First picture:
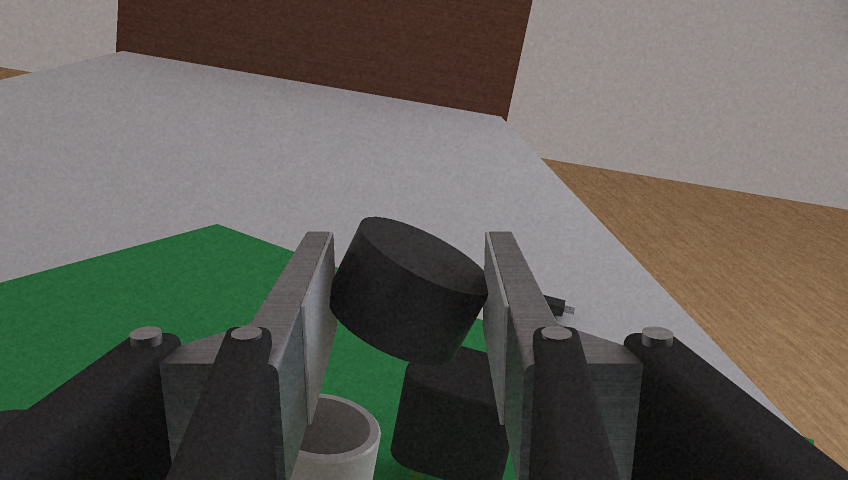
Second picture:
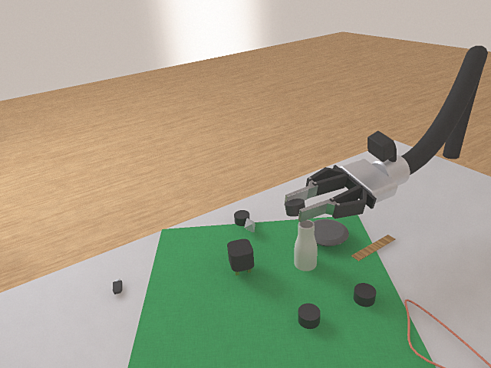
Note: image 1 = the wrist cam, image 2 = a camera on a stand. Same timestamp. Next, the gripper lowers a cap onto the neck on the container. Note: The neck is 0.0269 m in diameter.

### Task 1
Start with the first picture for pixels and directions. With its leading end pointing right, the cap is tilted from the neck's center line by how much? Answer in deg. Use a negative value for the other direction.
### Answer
-16.0

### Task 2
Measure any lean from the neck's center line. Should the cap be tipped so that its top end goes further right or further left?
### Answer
left
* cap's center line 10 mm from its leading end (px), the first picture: (410,286)

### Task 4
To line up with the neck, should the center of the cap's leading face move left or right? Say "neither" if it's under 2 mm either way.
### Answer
left

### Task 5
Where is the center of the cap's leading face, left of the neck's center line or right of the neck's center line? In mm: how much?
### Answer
11.8 mm right
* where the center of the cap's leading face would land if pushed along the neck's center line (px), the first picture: (376,403)
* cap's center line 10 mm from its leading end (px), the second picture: (295,207)
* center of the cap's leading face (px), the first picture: (391,322)

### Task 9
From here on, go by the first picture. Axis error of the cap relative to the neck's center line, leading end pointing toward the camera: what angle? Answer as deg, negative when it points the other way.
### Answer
0.3
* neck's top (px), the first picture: (321,424)
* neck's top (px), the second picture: (306,224)
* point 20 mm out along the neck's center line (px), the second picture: (306,214)
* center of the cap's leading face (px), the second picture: (296,212)

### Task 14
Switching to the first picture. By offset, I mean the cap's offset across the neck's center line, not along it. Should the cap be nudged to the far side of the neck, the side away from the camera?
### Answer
No

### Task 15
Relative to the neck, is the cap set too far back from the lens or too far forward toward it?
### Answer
Too far back from the lens, 12.3 mm.
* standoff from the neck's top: 21.3 mm
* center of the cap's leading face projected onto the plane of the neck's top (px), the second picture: (296,223)
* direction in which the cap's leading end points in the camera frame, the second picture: [0.20, 0.94, 0.29]
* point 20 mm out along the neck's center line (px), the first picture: (333,343)
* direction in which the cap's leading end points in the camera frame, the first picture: [-0.44, 0.85, 0.27]

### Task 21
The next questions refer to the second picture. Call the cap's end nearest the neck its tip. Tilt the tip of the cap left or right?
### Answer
Left

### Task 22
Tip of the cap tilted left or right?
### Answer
Right
